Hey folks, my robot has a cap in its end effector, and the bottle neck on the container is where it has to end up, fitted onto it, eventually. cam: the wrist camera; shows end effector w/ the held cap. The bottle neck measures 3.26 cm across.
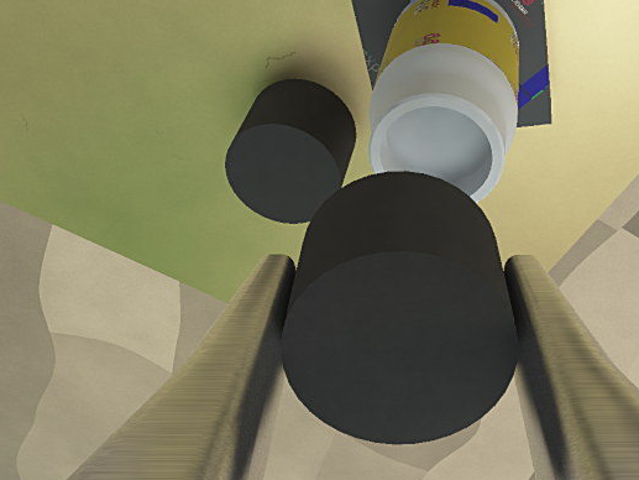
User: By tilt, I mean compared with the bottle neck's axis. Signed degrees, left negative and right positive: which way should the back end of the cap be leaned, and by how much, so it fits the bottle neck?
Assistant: -6°

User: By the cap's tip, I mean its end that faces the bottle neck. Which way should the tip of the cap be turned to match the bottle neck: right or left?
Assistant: Right

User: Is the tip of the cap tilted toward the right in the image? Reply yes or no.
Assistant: no

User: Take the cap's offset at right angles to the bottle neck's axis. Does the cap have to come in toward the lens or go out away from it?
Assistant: out

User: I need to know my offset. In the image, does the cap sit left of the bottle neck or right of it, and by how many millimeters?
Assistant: Left of it, 3 mm

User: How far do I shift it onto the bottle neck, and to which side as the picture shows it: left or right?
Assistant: 3 mm to the right

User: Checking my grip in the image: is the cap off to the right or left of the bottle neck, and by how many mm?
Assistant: Left, 3 mm

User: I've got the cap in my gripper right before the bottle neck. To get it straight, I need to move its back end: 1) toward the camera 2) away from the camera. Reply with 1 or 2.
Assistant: 2
